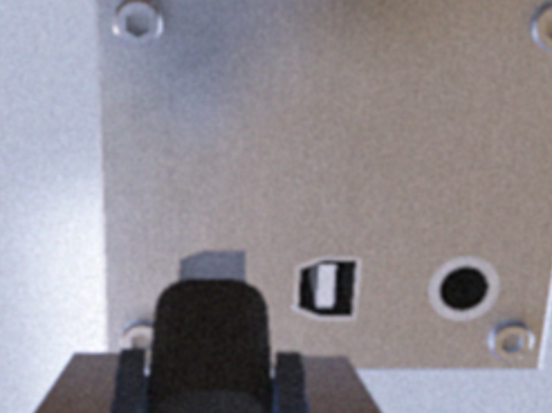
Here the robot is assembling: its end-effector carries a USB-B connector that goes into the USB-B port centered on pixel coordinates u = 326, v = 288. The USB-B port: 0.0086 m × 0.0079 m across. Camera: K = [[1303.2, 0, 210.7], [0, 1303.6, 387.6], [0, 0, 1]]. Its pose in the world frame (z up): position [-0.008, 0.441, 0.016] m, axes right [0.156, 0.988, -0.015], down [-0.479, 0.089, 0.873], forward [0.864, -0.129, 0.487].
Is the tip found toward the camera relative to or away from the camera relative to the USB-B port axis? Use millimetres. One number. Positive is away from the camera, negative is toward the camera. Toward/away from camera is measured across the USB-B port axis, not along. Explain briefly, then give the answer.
Tip at [211, 281], USB-B port at [326, 288]
Gap along the axis ≈ 31.4 mm
Pushed straight in, it lands at [205, 184]
Its miss has a component of 123.8 px toward the camera
Scale that way ≈ 6.75 px/mm
Offset = 123.8 / 6.75 = 18.3 mm
=> -18.3
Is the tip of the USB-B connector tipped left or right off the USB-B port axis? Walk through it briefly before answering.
Tip at [211, 281]
20 mm back along its center line: [210, 365]
If it were straight, that would be at [217, 365]
The difference has a component of 7.1 px left
At about 10.0 px/mm, that's 7.1 / 10.0 = 0.7 mm
Its tail end leans asin(0.7 / 20) = 2° that way, so its tip points right
=> right
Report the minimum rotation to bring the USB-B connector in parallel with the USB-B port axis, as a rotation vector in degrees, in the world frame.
[0, 0, -2]
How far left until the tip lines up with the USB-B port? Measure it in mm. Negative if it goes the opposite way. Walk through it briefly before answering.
Tip at [211, 281], USB-B port at [326, 288]
Gap along the axis ≈ 31.4 mm
Pushed straight in, it lands at [205, 184]
Its miss has a component of 102.2 px left
Scale that way ≈ 7.3 px/mm
Offset = 102.2 / 7.3 = 14.0 mm
=> -14.0
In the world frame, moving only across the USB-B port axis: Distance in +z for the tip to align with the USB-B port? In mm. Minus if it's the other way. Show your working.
Move right ≈ 14.0 mm, along [0.18, 0.96, -0.19]
Move away from the camera ≈ 18.3 mm, along [0.04, 0.19, 0.98]
z: 14.0 × -0.19 + 18.3 × 0.98 = 15.3 mm
=> +15.3
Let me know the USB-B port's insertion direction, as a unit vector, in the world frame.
[0.98, -0.18, 0.00]
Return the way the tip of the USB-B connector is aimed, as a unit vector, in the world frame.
[0.99, -0.15, 0.00]
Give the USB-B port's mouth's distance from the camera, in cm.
18.4 cm
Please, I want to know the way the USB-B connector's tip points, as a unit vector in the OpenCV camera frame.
[0.01, -0.49, 0.87]
